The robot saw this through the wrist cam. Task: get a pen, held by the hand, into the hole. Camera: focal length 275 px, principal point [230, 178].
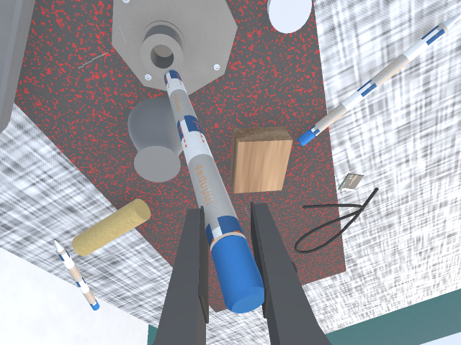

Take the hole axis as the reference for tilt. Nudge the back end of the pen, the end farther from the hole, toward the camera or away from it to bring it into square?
Away from it
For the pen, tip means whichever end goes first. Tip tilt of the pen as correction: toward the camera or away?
As correction, the tip should be tilted 2° toward the camera.
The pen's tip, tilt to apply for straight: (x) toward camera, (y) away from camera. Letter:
x
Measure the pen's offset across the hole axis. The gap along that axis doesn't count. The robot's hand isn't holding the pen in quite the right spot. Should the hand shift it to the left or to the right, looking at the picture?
It should shift it to the left.
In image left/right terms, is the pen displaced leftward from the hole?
No
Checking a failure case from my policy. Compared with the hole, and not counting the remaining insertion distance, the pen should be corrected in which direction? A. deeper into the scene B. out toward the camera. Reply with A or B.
B
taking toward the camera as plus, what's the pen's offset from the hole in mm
-4.7 mm
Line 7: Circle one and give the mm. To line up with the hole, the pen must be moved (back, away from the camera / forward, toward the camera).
Forward, toward the camera, 4.7 mm
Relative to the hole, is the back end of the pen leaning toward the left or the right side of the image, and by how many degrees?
Toward the right side, 7 degrees
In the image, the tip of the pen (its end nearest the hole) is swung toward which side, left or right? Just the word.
left
